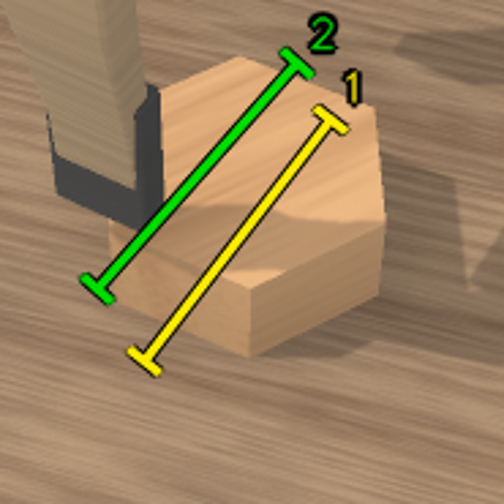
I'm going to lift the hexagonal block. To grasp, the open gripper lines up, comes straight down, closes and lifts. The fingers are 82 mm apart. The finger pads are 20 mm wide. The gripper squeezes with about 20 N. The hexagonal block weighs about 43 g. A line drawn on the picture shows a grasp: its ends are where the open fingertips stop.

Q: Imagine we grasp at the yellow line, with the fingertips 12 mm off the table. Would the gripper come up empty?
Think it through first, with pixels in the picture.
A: Open fingertips: (144, 361) and (330, 119)
Way in: clear.
The fingers overlap it by 12 mm from their tips.
Width at the pads: 59 mm
Once gripped, the pads press on it head-on.
Weight: about 43 g
Center of mass: (244, 204), 4 mm horizontally from the middle of where it's gripped
The pads can hold that.
Answer: No
